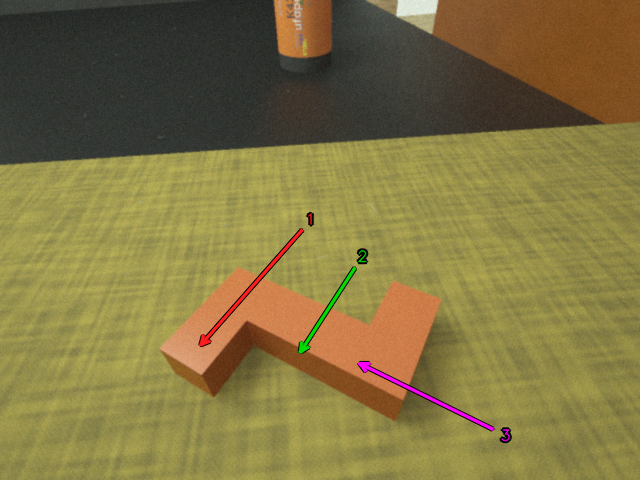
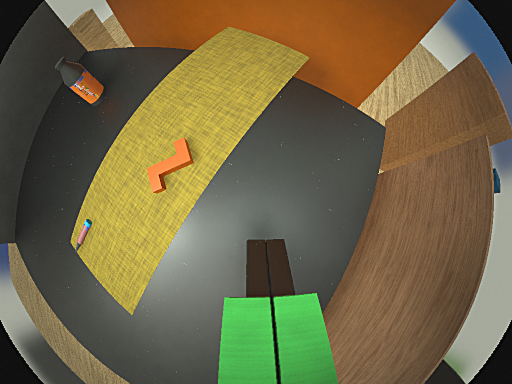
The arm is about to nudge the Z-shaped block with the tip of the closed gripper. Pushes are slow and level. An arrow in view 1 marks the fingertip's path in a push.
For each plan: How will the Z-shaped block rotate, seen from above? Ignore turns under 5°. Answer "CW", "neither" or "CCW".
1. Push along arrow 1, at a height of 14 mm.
CCW
